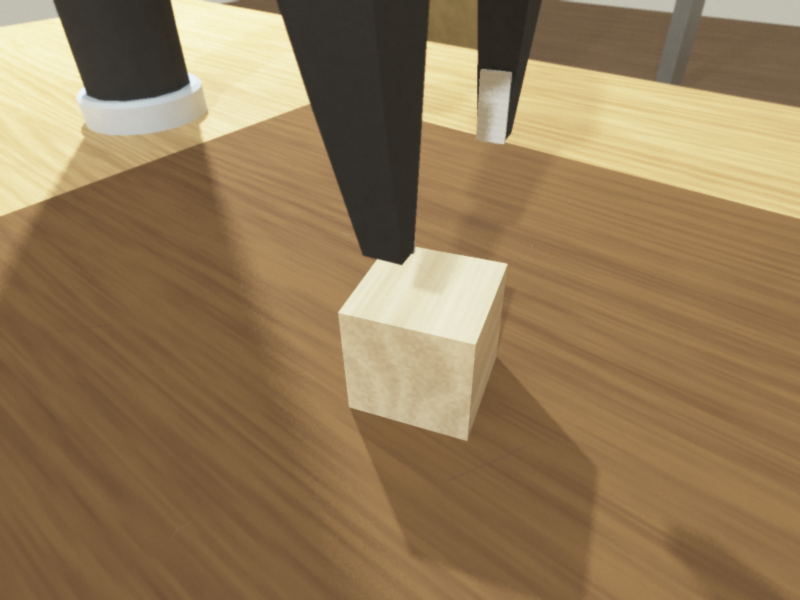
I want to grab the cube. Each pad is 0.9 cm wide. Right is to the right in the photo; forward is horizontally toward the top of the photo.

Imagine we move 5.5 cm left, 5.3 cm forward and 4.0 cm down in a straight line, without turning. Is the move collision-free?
Yes
